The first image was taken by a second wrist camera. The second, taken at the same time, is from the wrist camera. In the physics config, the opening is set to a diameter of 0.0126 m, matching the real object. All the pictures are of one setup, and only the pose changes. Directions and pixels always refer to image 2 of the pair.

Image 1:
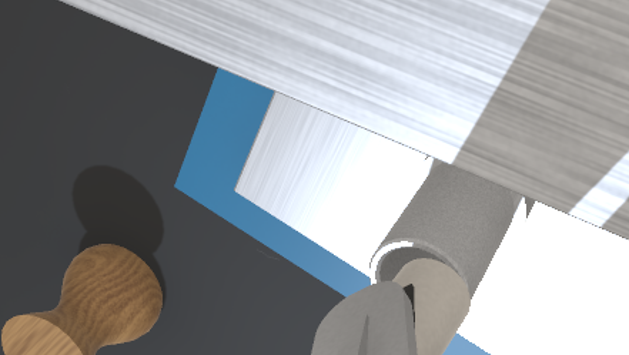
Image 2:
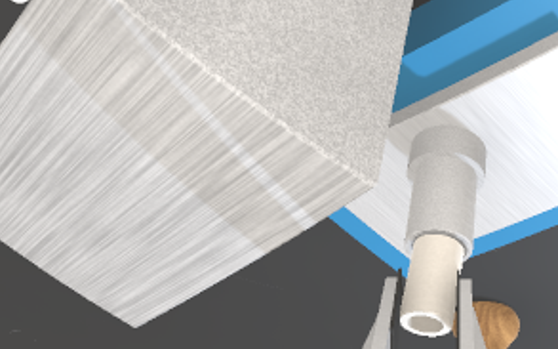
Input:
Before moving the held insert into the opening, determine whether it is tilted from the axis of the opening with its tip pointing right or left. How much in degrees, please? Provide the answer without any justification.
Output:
right, 3°
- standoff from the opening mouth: 2.6 mm

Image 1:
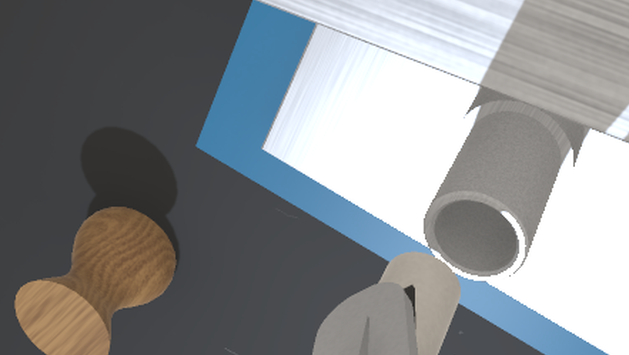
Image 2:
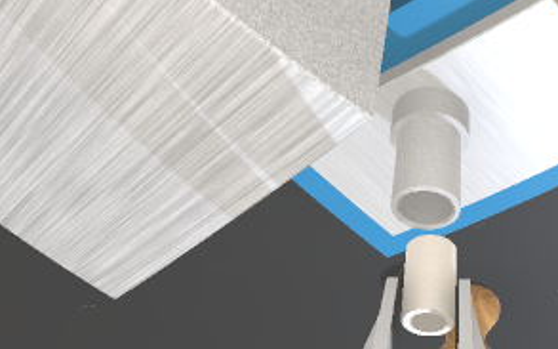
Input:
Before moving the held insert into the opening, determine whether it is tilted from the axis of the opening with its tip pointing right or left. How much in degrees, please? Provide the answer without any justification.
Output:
0°
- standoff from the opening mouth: 6.4 mm

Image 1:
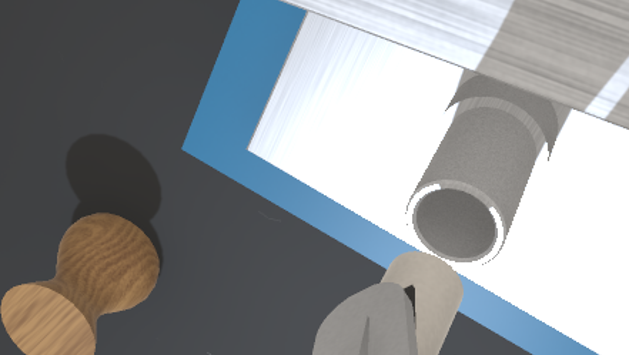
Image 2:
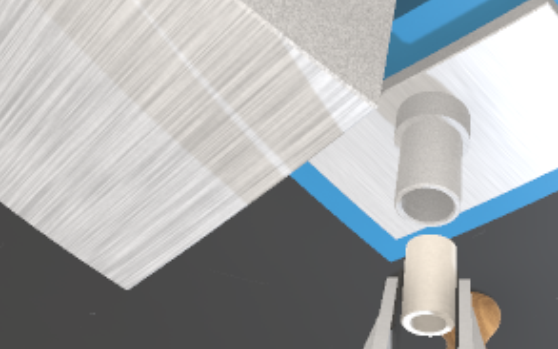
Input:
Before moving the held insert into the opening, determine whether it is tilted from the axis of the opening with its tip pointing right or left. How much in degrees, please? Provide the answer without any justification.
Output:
left, 1°
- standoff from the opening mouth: 11.8 mm

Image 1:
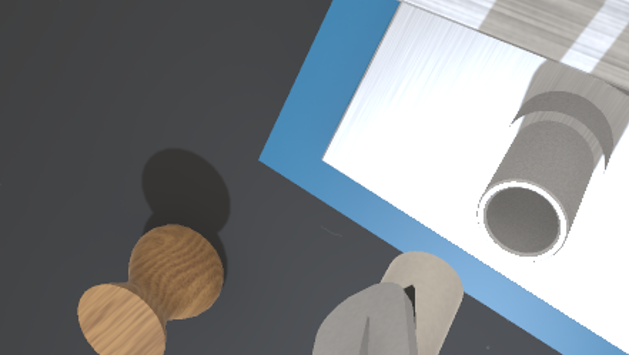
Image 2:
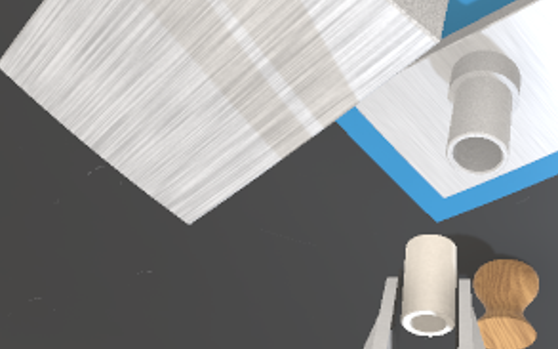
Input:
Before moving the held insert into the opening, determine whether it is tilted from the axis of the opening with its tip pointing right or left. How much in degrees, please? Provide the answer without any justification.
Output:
left, 5°
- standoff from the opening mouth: 29.4 mm

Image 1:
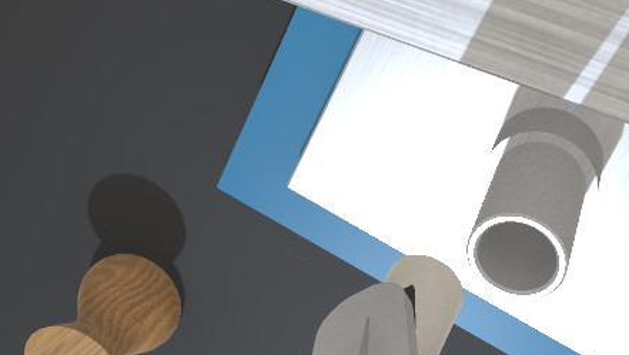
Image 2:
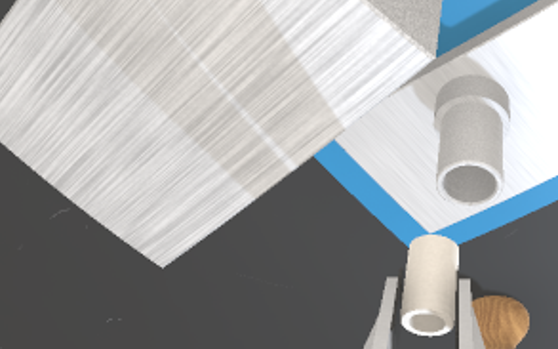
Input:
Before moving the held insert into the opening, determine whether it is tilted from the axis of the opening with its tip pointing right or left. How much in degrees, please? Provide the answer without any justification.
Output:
right, 1°
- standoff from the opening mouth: 14.3 mm

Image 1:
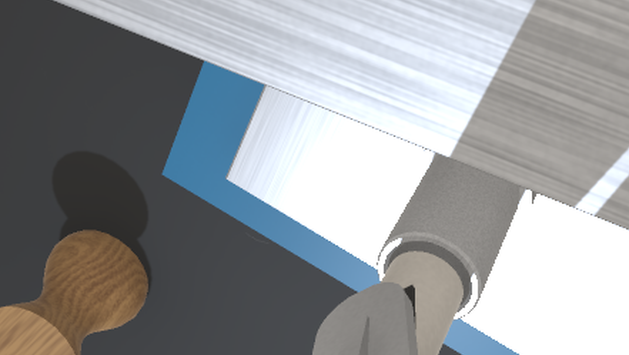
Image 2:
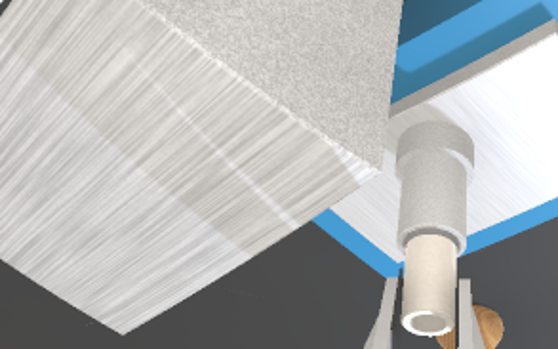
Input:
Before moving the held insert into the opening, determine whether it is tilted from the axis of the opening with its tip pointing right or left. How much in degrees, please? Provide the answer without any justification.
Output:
0°
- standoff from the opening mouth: 1.1 mm
